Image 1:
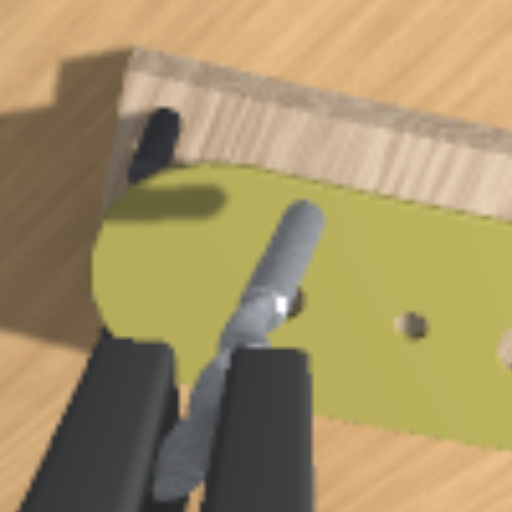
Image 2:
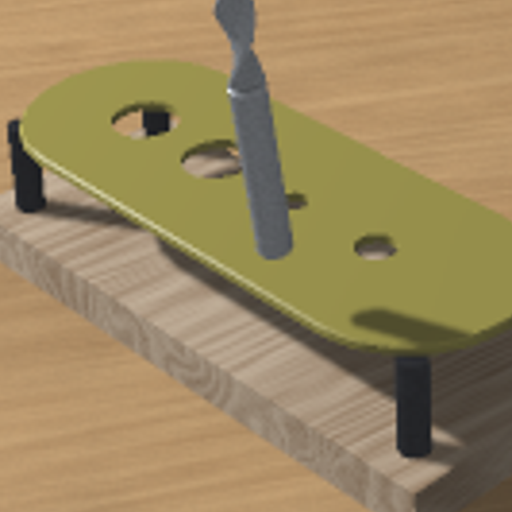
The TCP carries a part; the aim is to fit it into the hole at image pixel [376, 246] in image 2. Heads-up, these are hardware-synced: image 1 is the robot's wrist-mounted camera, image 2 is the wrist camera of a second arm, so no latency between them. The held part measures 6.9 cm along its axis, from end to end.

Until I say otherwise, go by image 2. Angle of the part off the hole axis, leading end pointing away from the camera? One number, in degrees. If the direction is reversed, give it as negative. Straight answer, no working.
12.2
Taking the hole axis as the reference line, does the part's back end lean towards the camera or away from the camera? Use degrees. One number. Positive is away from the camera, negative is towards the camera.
-12.2
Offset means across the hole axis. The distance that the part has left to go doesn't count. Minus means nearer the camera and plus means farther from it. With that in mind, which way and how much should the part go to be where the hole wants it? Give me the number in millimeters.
+12.5 mm
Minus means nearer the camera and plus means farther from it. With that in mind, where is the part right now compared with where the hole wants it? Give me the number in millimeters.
-12.5 mm
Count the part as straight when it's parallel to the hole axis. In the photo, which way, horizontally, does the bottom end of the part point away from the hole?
Right
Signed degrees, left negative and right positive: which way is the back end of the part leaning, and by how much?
-4.1°
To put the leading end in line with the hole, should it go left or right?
right
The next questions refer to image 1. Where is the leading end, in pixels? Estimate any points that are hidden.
[304, 218]
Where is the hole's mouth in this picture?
[280, 299]
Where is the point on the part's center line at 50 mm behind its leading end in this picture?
[224, 386]
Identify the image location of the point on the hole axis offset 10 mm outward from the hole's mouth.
[273, 341]
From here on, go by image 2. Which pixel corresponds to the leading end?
[275, 248]
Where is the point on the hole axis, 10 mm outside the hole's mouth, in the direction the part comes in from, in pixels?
[374, 188]
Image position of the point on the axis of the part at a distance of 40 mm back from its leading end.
[237, 31]
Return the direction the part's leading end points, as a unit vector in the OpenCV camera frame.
[0.08, 0.78, 0.61]
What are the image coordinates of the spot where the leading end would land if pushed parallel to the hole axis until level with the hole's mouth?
[278, 300]
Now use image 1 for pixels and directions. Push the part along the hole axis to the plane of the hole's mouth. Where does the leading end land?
[310, 184]
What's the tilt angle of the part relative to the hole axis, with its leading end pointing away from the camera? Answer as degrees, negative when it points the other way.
11.5
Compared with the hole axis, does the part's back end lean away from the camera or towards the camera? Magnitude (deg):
towards, 11.5°
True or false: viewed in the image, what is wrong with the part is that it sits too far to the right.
True
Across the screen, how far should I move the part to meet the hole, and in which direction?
1.4 mm to the left
